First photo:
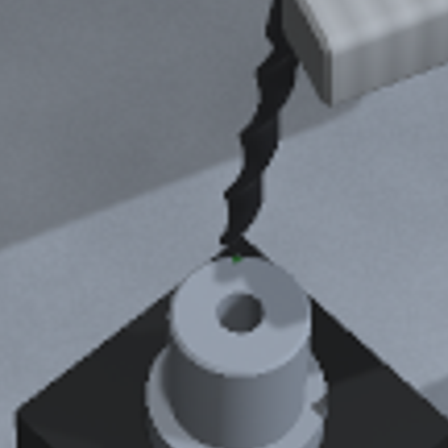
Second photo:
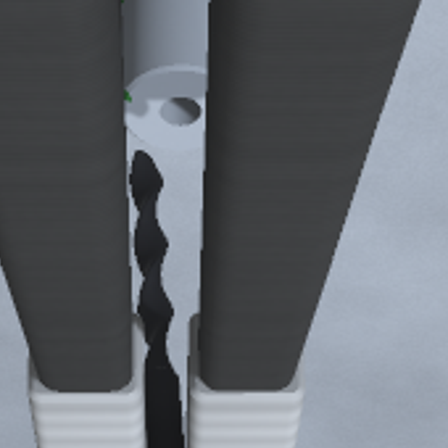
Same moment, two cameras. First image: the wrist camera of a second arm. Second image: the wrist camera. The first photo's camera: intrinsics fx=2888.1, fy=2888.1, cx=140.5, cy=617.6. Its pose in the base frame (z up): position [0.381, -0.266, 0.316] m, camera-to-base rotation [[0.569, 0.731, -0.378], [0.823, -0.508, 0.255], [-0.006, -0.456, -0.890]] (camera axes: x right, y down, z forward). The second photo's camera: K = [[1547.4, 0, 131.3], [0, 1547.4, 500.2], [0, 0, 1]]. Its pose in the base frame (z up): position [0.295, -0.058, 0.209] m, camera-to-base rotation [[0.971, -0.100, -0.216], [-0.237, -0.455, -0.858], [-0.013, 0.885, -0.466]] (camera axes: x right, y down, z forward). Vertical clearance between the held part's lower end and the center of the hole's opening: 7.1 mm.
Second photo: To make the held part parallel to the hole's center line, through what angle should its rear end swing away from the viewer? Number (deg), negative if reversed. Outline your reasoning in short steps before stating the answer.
Leading end at (145, 160)
30 mm back along its center line: (161, 394)
If it were straight, that would be at (142, 415)
The difference has a component of 19.1 px toward the viewer
At about 5.71 px/mm, that's 19.1 / 5.71 = 3.3 mm
Its rear end leans asin(3.3 / 30) = 6° that way, so its leading end points away from the viewer
Final answer: 6
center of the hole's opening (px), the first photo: (240, 312)
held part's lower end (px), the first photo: (233, 234)
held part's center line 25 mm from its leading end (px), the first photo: (279, 59)
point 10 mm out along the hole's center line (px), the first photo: (243, 249)
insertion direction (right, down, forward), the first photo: [0.01, 0.46, 0.89]
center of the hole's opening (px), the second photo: (180, 111)
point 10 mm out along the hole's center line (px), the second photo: (180, 188)
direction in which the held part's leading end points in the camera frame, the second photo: [-0.04, -0.83, 0.56]
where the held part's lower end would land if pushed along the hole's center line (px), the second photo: (145, 107)
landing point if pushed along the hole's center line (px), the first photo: (231, 279)
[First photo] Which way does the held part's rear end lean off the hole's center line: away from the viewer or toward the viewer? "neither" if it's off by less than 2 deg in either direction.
neither
